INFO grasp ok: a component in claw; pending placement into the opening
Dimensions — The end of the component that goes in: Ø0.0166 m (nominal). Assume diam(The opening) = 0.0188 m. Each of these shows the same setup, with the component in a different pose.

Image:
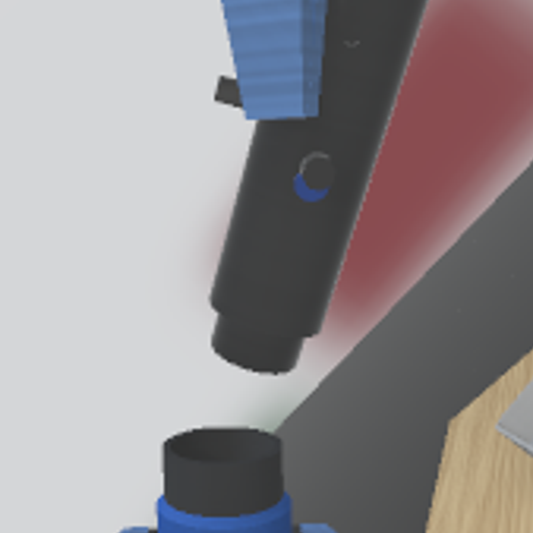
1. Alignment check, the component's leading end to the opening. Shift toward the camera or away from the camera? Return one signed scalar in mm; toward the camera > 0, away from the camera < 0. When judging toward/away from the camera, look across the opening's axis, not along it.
9.0
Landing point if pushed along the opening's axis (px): [254, 428]

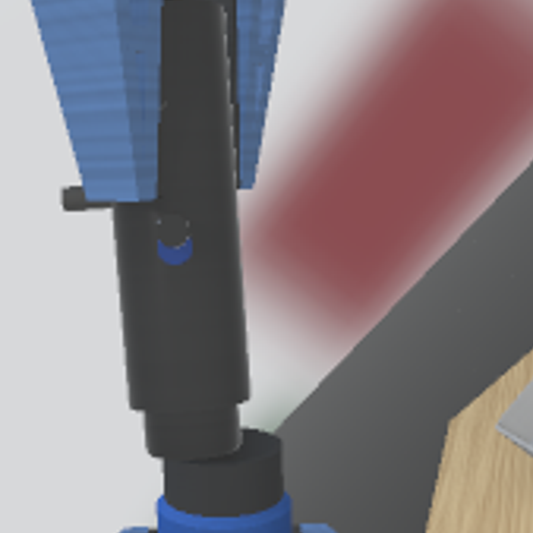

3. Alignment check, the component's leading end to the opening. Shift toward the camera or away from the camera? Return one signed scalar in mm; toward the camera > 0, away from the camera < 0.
-5.6
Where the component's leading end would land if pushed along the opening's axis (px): [194, 455]

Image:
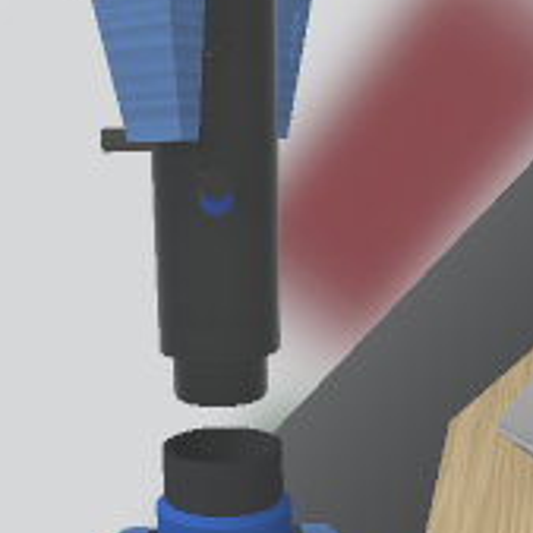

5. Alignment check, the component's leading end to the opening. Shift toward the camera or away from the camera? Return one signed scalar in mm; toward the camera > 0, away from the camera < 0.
0.0
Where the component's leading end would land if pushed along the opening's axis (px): [222, 444]

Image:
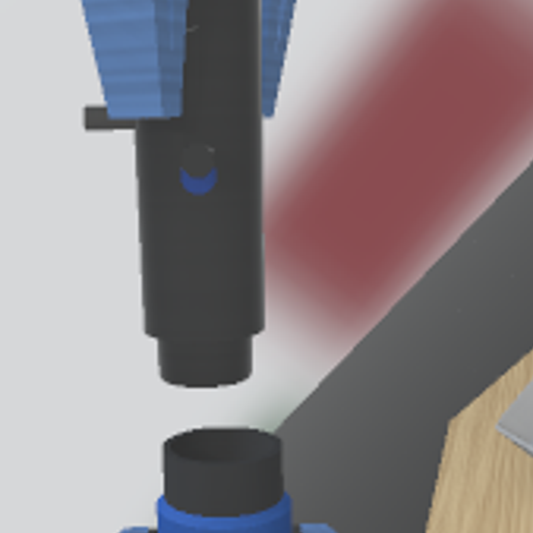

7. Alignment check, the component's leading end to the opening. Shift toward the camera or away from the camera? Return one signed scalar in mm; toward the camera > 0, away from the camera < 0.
-0.1
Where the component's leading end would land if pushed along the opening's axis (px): [208, 445]

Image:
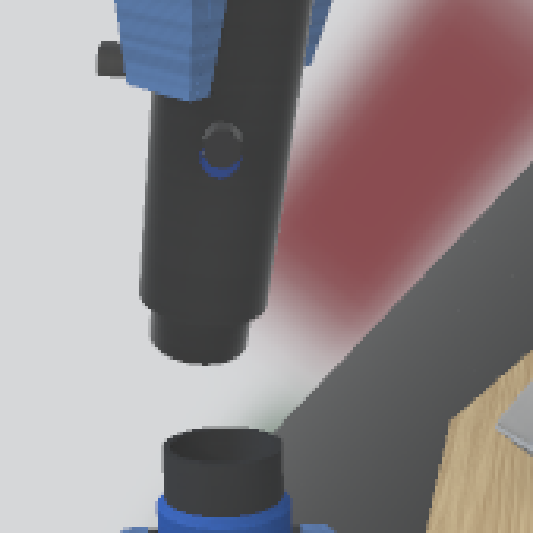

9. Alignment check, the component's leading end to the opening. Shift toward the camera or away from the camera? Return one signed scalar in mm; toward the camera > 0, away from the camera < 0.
-6.0
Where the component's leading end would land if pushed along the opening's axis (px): [202, 456]

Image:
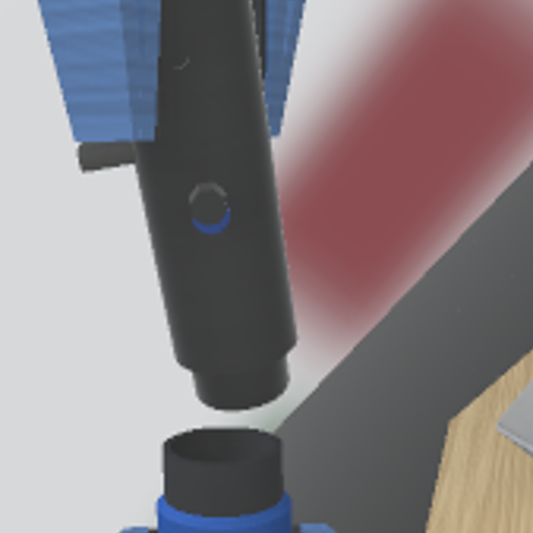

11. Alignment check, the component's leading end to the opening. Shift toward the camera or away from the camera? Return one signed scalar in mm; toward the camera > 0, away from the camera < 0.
-2.1
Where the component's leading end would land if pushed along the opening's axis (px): [244, 448]

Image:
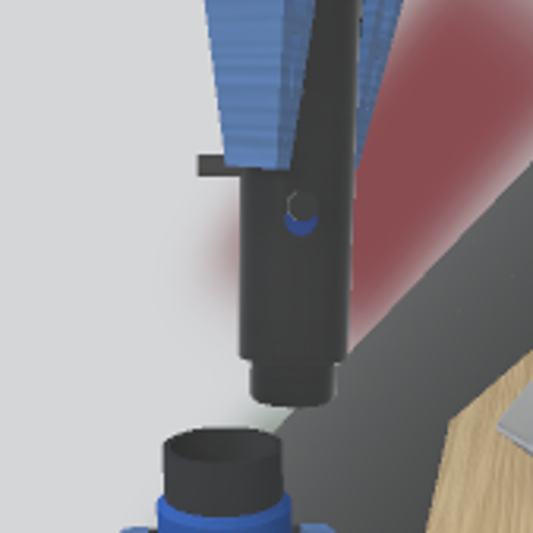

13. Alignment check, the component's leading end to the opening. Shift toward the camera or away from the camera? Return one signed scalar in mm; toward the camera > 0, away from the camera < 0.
16.6
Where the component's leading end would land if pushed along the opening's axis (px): [292, 417]

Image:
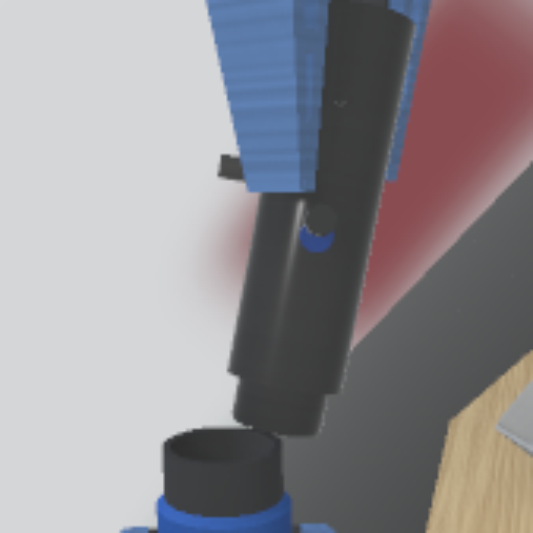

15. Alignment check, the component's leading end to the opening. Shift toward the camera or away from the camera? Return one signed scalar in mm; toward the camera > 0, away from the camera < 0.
4.6
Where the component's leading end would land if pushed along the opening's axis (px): [275, 435]
